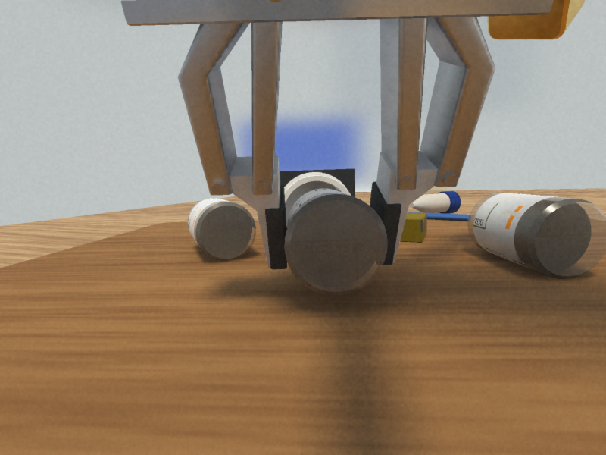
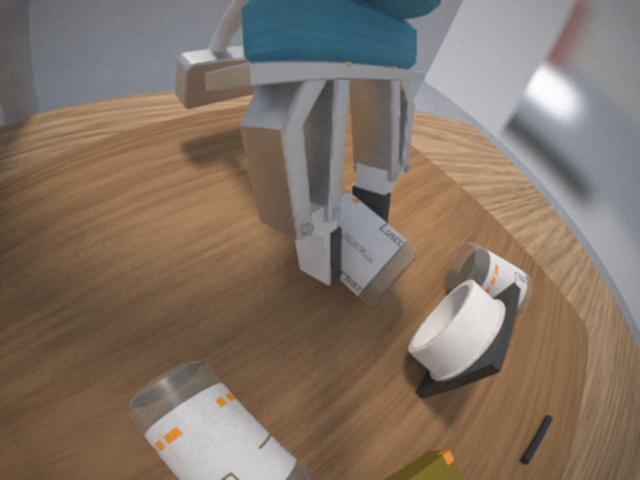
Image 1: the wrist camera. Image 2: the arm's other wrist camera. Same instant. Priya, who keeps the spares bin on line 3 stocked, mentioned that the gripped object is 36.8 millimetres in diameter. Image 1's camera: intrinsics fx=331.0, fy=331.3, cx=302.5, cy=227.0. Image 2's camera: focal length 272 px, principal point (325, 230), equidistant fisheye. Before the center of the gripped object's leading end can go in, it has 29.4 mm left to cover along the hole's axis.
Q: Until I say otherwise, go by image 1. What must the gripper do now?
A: It's lined up and straight, so slide it straight in.

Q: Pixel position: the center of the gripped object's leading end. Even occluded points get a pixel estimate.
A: (323, 223)

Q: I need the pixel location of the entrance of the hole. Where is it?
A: (316, 214)

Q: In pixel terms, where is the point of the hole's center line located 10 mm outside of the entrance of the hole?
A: (318, 216)

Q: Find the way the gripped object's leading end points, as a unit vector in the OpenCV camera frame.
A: [-0.02, -0.15, 0.99]

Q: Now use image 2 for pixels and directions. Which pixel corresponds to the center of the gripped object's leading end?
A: (395, 280)

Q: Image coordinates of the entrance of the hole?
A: (440, 315)

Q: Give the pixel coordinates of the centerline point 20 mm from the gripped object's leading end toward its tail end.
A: (366, 253)

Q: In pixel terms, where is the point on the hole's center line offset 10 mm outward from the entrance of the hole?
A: (426, 303)

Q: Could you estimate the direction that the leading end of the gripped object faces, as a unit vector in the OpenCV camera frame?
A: [0.71, 0.64, -0.28]

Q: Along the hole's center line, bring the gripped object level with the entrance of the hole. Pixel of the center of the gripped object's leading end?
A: (438, 318)

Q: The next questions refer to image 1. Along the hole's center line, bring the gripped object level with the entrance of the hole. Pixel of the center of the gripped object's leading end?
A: (319, 216)
